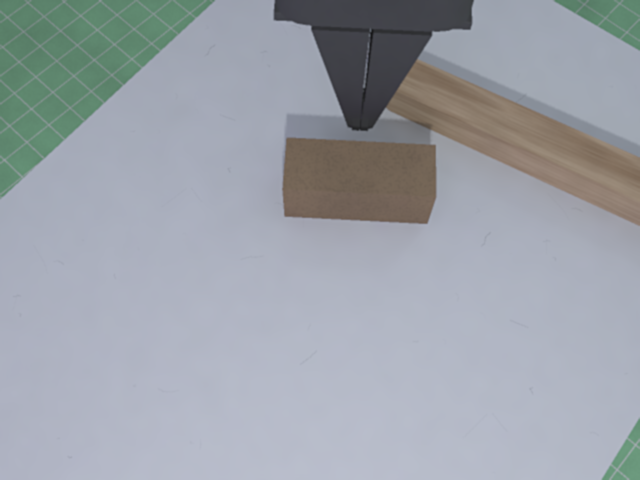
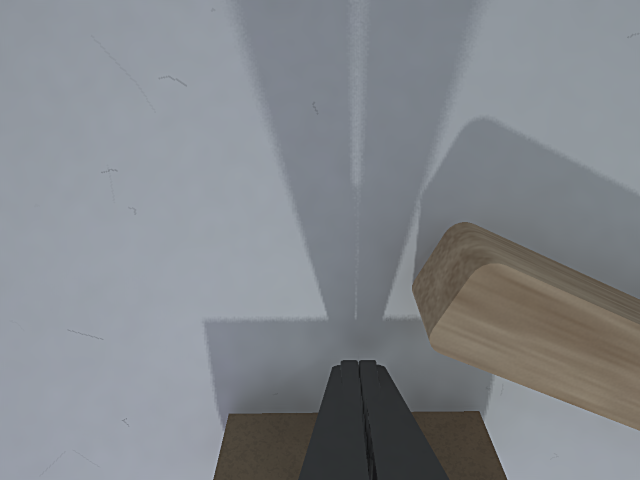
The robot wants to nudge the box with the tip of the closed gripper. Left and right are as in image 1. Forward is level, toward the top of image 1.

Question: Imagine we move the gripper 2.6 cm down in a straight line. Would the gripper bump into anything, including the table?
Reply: Yes
